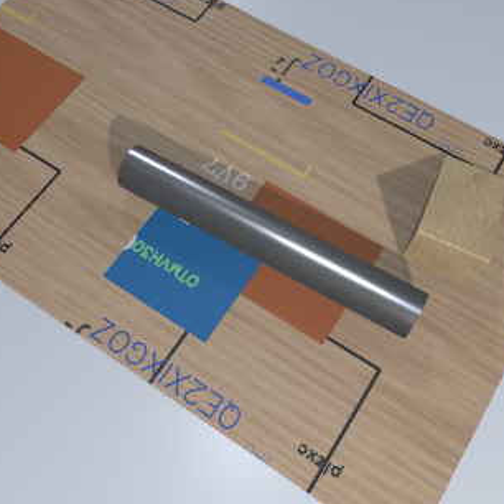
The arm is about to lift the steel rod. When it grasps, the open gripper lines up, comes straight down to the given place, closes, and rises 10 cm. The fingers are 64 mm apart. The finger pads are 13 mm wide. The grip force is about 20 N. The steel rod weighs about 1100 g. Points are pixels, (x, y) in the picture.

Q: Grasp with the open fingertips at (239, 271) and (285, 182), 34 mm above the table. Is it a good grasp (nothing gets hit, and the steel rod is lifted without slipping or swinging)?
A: No.
